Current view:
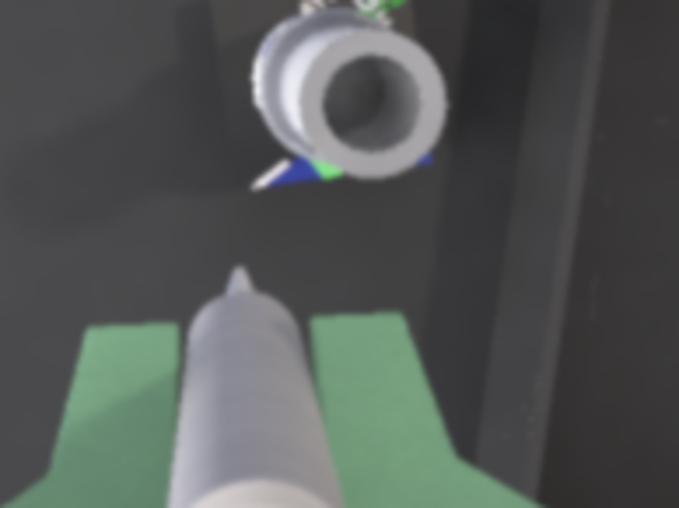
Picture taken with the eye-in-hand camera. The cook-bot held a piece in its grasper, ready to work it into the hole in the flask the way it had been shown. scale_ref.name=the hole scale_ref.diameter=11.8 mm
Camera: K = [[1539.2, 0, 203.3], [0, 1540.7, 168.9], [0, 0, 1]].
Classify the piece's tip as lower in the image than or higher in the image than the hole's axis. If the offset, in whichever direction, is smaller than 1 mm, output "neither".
Lower
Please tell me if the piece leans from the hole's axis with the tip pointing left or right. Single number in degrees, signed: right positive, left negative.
0
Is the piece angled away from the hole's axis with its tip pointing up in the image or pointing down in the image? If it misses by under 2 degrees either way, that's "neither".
neither
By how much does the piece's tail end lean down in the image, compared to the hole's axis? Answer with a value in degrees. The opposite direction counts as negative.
-1
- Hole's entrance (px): [371, 104]
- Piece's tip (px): [239, 272]
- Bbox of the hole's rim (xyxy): [322, 54, 421, 153]
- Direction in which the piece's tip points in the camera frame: [0.01, -0.08, 1.00]
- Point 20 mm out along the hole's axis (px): [389, 113]
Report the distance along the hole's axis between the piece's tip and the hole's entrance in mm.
Hard to tell when looking along the axis: roughly 0 to 17 mm. A look from the side would help.
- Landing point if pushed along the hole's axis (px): [238, 257]
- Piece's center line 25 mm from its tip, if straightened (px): [240, 312]
